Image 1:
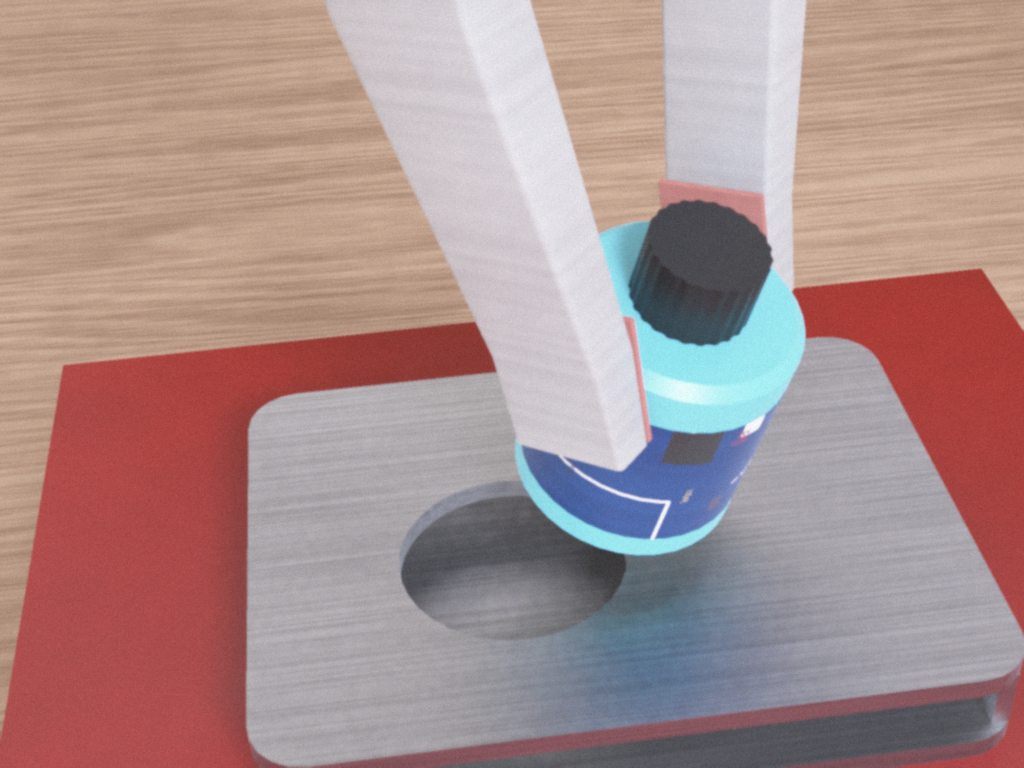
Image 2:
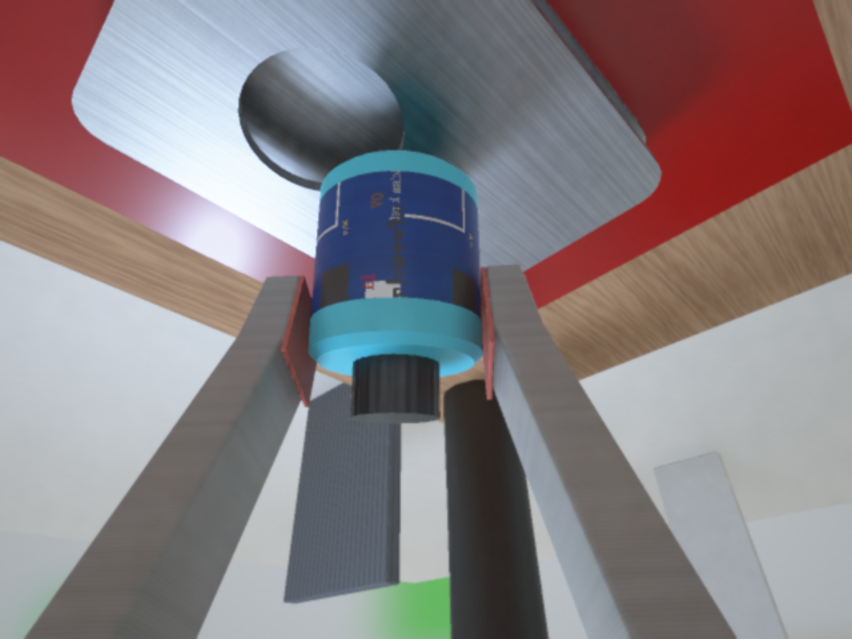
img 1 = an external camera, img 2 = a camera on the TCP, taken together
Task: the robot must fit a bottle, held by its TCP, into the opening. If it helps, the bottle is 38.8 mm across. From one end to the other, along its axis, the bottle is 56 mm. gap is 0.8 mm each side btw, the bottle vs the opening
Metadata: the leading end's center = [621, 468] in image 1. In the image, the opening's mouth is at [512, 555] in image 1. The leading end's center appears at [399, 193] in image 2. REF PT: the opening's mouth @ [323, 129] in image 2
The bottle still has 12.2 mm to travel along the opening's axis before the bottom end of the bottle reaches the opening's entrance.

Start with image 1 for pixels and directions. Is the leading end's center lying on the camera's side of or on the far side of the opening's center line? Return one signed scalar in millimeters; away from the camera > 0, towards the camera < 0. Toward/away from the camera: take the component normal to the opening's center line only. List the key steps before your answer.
Image 1: leading end at [621, 468], opening at [512, 555]
Image 2: leading end at [399, 193], opening at [323, 129]
Let g be the gap along the axis, d the offset away from image 1's camera, and s the offset to the right in image 1
s ≈ 19.4 mm
In image 1 it looks 14.1 mm out along the axis: 0.72 g + 0.69 d - 0.03 s = 14.1
In image 2 it looks 10.4 mm out along the axis: 0.58 g - 0.67 d + 0.47 s = 10.4
Solving: g = 12.1 mm, d = 8.6 mm
Answer: 8.6
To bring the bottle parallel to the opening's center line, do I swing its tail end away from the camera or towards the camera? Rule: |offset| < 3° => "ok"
away
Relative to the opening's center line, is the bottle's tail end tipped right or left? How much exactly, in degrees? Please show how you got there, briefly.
Leading end at [621, 468]
50 mm back along its center line: [700, 271]
If it were straight, that would be at [622, 226]
The difference has a component of 73.6 px right
At about 6.51 px/mm, that's 73.6 / 6.51 = 11.3 mm
Its tail end leans asin(11.3 / 50) = 13° that way, so its leading end points left
Answer: right, 13°
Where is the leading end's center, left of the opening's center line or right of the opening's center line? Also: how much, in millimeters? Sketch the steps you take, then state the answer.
Leading end at [621, 468], opening at [512, 555]
Gap along the axis ≈ 12.2 mm
Pushed straight in, it lands at [620, 520]
Its miss has a component of 108.8 px right
Scale that way ≈ 5.61 px/mm
Offset = 108.8 / 5.61 = 19.4 mm
Answer: right, 19.4 mm
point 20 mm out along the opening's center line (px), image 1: [508, 469]
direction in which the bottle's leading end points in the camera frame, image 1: [-0.19, 0.64, 0.74]
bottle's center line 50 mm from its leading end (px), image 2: [395, 392]
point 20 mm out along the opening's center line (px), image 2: [314, 182]
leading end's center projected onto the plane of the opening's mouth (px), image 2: [400, 162]
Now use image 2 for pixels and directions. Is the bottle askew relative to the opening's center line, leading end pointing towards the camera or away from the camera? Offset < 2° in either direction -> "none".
towards
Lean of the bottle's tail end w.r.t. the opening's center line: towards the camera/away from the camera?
away
